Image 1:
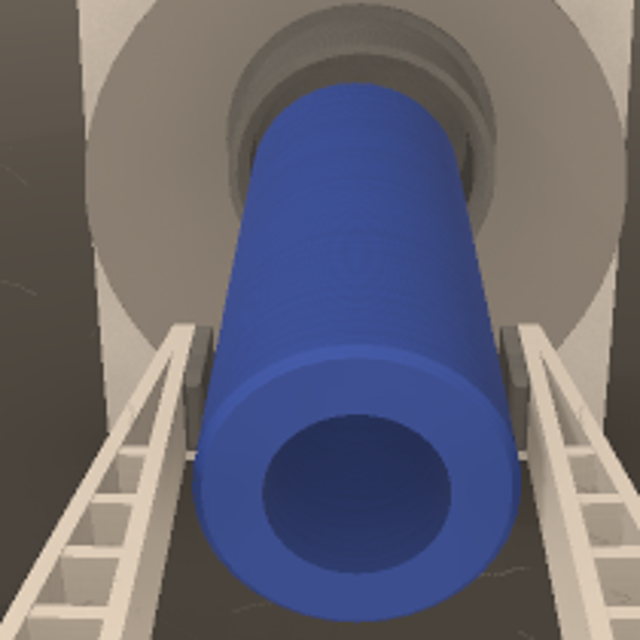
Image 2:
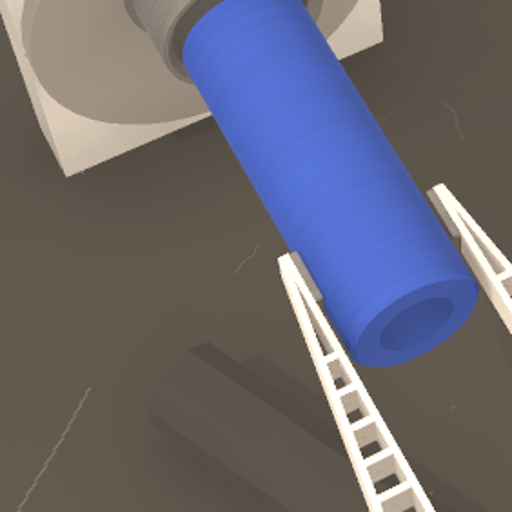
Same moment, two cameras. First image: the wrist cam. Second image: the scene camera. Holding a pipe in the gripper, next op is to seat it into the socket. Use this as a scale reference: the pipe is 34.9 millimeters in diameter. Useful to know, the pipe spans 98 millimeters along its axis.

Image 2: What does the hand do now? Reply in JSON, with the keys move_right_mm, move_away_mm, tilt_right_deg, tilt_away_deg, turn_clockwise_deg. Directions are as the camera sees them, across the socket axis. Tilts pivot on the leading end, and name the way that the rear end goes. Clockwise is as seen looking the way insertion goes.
{"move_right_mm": 1.2, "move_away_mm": -0.4, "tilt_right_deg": 0, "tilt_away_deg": 0, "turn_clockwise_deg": 0}
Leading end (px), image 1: (355, 183)
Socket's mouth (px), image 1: (362, 175)
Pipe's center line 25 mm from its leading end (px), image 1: (355, 238)
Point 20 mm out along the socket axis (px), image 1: (362, 218)
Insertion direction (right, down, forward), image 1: [0.00, -0.37, 0.93]
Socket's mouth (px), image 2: (244, 26)
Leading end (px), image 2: (244, 35)
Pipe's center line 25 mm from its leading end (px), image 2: (285, 104)
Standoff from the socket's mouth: 2.2 mm
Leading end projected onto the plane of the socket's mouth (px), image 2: (240, 29)
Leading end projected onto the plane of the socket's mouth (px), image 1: (355, 178)
